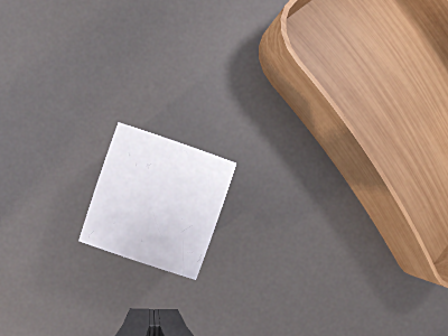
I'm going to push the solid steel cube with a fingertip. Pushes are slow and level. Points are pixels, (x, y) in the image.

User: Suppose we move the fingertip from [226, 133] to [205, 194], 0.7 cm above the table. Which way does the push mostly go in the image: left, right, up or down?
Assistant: down

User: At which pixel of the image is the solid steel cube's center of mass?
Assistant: [156, 199]

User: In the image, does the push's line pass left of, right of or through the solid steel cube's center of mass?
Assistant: Right of it

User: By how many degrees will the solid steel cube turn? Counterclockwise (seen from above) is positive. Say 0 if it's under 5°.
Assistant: -26
